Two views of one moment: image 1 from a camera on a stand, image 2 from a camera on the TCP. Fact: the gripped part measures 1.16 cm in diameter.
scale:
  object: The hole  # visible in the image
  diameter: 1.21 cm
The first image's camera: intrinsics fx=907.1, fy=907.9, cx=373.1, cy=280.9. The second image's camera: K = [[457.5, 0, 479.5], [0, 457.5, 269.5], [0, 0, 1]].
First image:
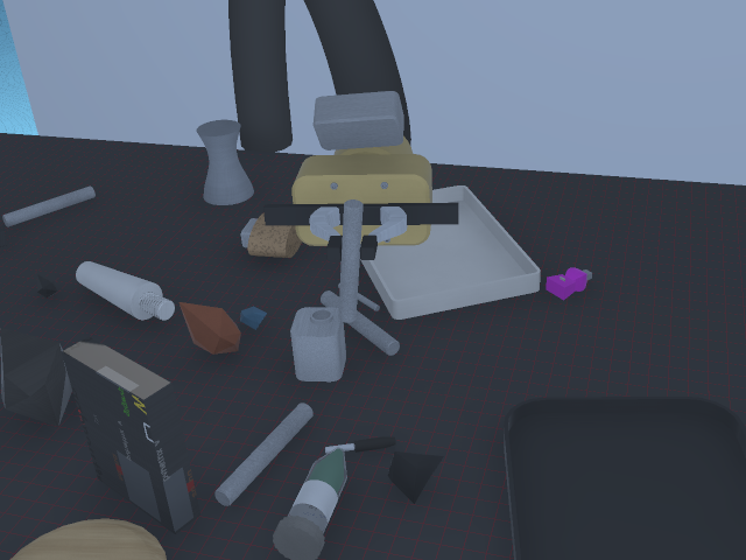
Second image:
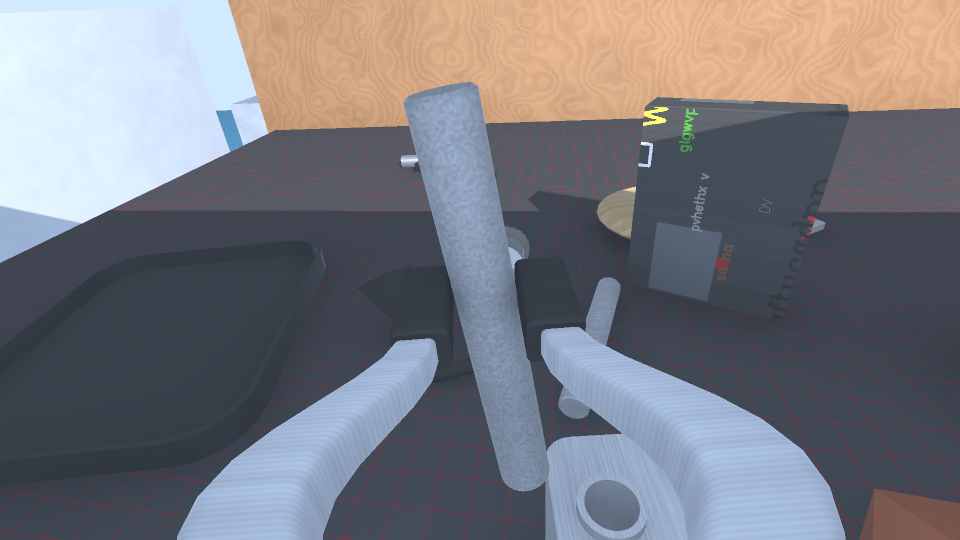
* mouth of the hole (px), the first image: (321, 314)
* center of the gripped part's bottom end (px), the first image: (347, 318)
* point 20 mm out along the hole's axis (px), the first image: (318, 289)
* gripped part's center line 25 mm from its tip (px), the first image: (349, 287)
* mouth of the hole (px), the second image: (611, 504)
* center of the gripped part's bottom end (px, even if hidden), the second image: (525, 470)
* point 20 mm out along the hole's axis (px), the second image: (619, 445)
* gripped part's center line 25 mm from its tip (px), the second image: (507, 393)
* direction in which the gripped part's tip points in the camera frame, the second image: [0.20, 0.87, 0.46]
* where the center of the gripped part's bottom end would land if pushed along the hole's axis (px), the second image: (525, 478)
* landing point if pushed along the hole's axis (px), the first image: (347, 321)
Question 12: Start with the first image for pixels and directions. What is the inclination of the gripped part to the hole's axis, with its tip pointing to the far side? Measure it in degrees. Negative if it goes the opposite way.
4
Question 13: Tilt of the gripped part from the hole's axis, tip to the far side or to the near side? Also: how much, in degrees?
far side, 4°
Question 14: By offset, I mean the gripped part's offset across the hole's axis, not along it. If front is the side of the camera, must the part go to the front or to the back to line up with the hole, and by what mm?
To the back, 11 mm.
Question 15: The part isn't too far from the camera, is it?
No, it isn't.
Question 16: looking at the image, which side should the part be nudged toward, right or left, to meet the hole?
left
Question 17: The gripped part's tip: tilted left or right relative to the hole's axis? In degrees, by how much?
left, 6°
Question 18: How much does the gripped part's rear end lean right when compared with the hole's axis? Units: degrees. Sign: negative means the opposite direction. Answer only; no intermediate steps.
6
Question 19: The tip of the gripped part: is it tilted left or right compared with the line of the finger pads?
left
